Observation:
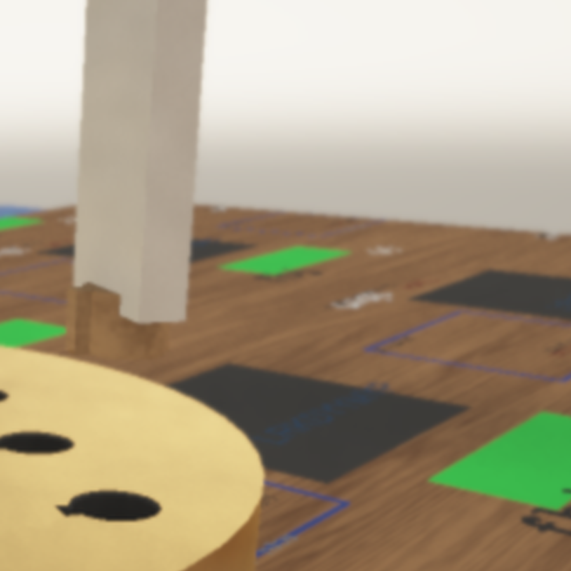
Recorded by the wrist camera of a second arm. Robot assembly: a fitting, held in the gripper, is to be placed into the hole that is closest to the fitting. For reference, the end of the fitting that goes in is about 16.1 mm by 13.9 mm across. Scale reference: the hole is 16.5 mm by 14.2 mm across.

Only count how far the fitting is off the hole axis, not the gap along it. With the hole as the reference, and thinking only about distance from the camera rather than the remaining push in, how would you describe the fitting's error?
Closer to the camera than the target
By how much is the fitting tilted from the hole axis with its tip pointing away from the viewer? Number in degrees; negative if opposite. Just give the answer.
-0.1
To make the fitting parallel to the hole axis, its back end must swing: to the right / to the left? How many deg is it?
0.1° right
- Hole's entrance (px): x=115, y=505
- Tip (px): x=123, y=350
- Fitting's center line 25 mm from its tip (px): x=133, y=185
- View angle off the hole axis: 70.3°
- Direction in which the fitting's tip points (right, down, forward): [-0.04, 0.94, 0.33]
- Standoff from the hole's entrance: 27.2 mm
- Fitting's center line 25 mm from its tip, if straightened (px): x=133, y=185
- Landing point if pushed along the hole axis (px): x=114, y=514
